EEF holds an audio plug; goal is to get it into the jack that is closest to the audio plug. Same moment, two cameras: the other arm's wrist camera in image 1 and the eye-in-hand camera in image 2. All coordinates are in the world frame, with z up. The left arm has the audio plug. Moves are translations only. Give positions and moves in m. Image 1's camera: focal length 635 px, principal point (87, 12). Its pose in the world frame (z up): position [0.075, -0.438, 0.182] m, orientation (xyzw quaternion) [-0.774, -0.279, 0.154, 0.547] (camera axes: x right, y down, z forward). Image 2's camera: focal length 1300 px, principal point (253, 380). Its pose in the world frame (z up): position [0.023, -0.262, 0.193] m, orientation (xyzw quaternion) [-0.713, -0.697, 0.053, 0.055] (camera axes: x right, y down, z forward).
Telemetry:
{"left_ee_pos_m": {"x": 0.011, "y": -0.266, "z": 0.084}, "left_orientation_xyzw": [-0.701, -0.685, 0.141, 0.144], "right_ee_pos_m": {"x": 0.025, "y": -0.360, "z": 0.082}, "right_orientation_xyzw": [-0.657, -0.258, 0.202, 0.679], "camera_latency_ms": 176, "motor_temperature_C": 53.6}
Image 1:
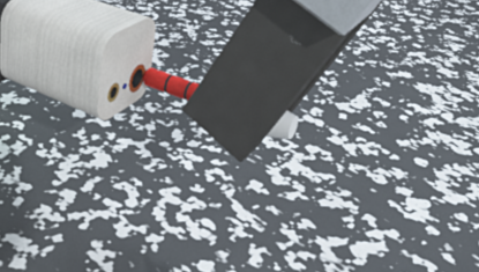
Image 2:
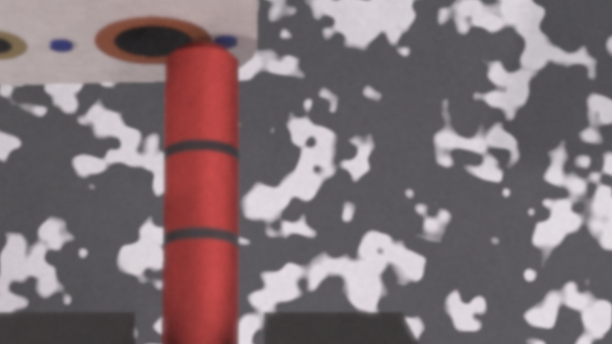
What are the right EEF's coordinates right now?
{"x": 0.025, "y": -0.360, "z": 0.082}
